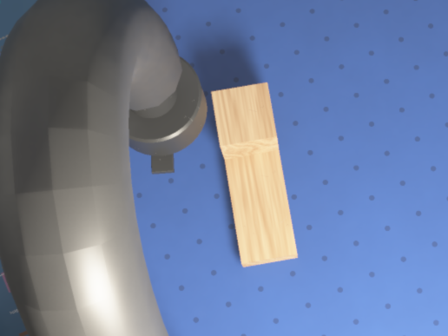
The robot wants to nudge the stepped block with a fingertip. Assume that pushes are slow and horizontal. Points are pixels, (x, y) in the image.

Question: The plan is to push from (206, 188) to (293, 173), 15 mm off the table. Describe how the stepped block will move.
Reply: It slides, and turns counterclockwise by about 45° (seen from above).
